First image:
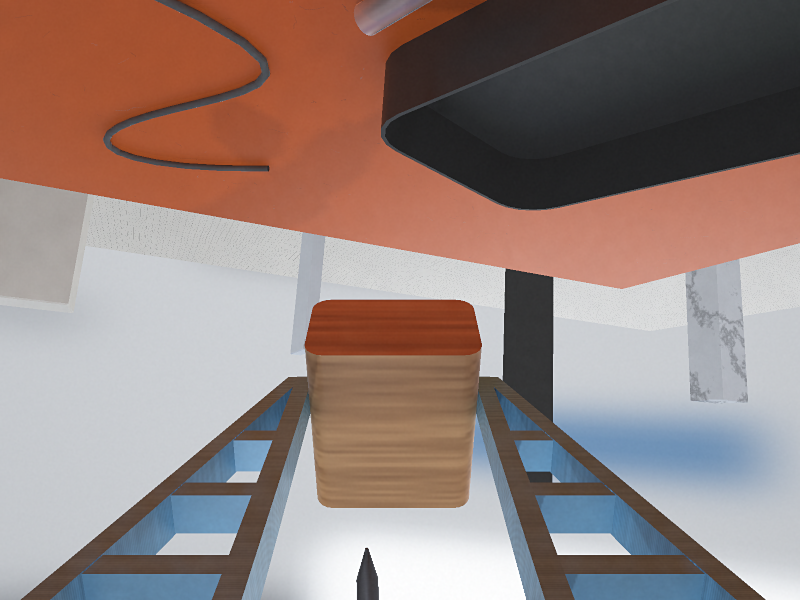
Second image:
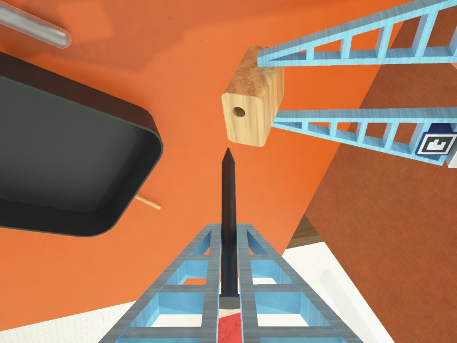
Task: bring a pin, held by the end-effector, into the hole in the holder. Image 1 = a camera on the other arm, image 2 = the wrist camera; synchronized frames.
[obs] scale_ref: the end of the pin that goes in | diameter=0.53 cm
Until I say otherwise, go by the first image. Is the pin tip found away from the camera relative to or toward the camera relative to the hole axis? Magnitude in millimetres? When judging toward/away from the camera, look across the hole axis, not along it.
toward, 3 mm
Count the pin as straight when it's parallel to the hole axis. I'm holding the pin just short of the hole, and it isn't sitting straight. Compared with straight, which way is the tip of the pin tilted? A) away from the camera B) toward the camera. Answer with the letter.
A
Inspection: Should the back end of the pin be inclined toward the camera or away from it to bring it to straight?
The back end should be inclined 20° away from the camera.
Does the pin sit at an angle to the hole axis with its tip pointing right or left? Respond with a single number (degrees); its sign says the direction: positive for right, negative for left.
1
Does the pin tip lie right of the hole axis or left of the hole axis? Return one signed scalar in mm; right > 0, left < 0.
-1
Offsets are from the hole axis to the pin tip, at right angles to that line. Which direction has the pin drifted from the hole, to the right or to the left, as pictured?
It has drifted to the left.
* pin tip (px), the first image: (366, 548)
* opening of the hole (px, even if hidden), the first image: (368, 466)
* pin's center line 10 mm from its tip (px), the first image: (367, 586)
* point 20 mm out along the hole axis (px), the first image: (369, 528)
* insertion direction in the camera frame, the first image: [0.00, -0.87, -0.49]
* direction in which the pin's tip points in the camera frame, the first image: [-0.01, -0.99, -0.16]
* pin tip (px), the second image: (228, 148)
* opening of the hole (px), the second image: (238, 112)
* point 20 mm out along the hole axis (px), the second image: (223, 142)
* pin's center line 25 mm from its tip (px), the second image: (228, 197)
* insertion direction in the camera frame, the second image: [0.34, -0.75, 0.57]
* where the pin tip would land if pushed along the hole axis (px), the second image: (245, 112)
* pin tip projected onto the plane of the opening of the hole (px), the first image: (364, 477)
